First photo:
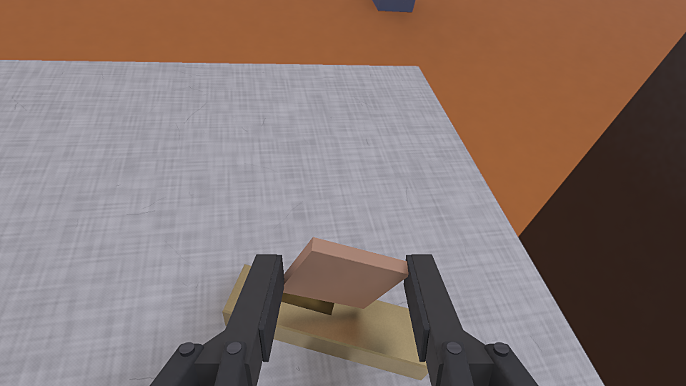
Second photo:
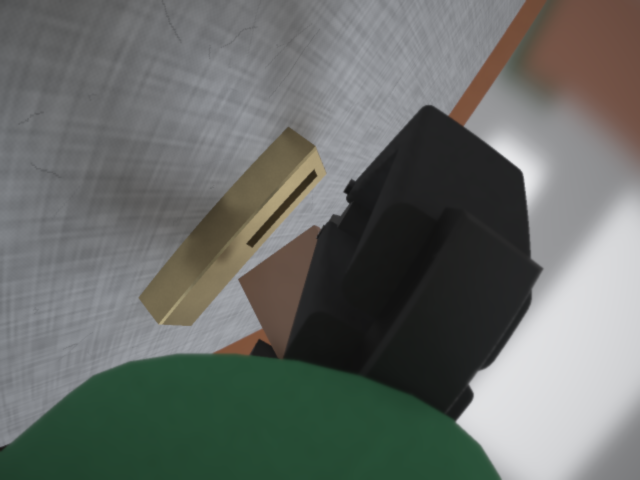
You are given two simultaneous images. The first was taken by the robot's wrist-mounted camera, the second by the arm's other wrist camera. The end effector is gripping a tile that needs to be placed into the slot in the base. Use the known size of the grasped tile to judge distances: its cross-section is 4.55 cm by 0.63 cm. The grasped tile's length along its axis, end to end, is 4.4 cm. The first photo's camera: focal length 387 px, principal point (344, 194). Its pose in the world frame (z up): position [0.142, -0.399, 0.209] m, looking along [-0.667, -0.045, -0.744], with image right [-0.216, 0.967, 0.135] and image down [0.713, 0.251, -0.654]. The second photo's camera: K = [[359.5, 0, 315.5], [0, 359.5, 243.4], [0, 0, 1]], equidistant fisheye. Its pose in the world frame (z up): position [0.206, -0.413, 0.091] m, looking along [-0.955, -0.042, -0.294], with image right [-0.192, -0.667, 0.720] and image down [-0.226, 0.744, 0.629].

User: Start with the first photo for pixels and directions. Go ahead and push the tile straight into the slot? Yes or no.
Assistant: No. Swing the tile's back end 18° to the left and 3° further from the camera, pivoting on its leading end. Roll it 13° clockwise, as seen from its back end. Shift the tile 16.8 mm to the left and 4.0 mm further from the camera. Then guide it straight in.
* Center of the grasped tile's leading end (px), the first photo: (322, 294)
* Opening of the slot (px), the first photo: (289, 296)
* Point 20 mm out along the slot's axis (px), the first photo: (290, 277)
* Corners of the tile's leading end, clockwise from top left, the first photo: (279, 279), (363, 297), (363, 309), (278, 291)
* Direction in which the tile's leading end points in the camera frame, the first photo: [-0.43, 0.55, 0.72]
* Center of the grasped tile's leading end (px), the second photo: (277, 253)
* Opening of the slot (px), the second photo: (282, 208)
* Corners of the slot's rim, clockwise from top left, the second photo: (314, 168), (317, 175), (252, 247), (245, 243)
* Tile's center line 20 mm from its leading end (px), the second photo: (297, 291)
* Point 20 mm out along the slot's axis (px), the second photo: (312, 234)
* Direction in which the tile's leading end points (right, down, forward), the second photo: [-0.48, -0.83, 0.29]
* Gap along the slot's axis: 13.8 mm
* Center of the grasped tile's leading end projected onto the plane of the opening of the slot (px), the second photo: (257, 235)
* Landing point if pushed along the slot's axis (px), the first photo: (320, 306)
